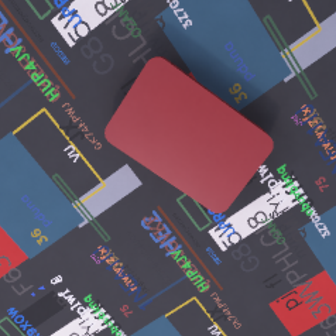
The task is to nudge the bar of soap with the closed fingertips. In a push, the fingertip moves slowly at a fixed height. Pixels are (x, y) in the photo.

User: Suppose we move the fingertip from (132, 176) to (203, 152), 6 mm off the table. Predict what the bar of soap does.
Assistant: It slides, and turns counterclockwise by about 30° (seen from above).
